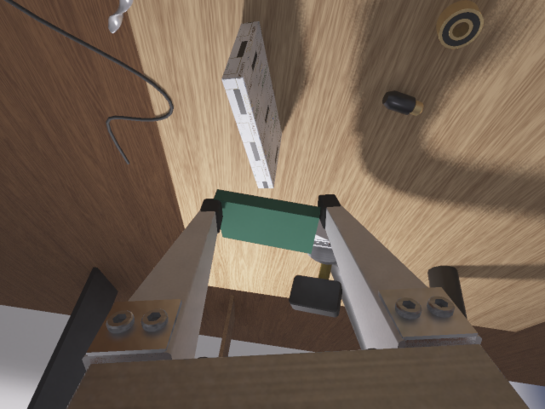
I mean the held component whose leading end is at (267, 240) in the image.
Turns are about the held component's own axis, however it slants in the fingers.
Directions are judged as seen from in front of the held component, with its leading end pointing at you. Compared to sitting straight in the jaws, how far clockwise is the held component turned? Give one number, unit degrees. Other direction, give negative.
-15
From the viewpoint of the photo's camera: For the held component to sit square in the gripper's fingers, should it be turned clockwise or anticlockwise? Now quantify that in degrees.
anticlockwise, 15°
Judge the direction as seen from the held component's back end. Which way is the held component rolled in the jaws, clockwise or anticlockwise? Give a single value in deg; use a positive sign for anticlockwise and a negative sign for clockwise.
-15
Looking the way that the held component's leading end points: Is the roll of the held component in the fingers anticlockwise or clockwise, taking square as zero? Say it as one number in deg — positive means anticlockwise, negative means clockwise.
-15
